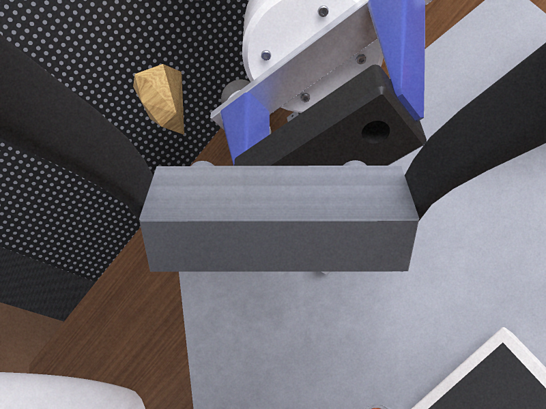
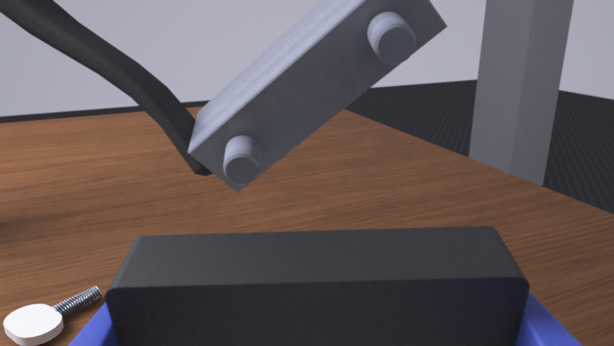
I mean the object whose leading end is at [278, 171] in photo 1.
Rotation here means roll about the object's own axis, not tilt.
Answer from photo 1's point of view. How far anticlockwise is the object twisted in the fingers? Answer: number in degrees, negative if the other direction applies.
0
